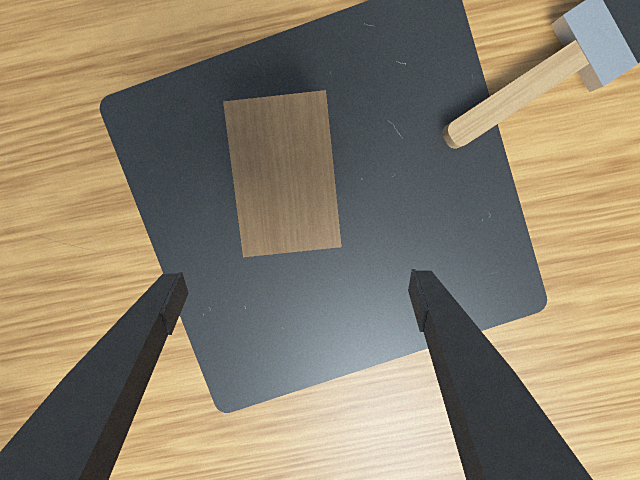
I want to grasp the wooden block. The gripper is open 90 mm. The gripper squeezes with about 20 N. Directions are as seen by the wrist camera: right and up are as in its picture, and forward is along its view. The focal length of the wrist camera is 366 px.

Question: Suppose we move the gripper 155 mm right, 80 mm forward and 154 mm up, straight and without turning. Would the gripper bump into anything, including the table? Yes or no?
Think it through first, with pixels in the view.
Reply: Path of the gripper's tip: [297, 281] to [555, 18]
Height above the table: 121 mm to 25 mm
Nothing is in the way.
Answer: No

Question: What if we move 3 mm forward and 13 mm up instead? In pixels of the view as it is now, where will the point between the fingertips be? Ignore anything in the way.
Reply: [298, 249]

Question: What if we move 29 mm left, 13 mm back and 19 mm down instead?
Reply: [216, 335]

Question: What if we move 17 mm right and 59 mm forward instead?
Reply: [334, 269]

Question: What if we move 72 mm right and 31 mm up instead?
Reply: [475, 204]

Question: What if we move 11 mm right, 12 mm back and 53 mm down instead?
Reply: [324, 429]

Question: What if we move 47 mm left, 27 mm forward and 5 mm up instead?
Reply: [202, 264]

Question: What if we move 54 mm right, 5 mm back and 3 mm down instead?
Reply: [434, 290]

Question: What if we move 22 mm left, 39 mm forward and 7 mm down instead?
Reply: [259, 286]
